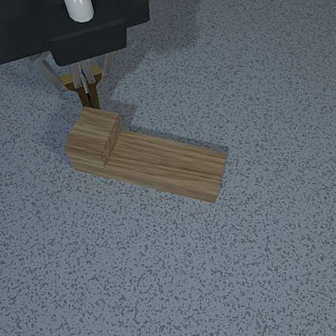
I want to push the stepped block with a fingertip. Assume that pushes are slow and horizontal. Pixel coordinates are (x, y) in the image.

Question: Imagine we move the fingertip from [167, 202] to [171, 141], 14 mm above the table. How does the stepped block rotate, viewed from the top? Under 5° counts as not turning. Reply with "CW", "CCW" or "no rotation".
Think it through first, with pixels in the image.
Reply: In the image, it goes mostly up.
The center of mass is at [136, 155].
The push's line passes right of the center of mass.
Pushing up, right of the center of mass, turns it counterclockwise.
Answer: CCW
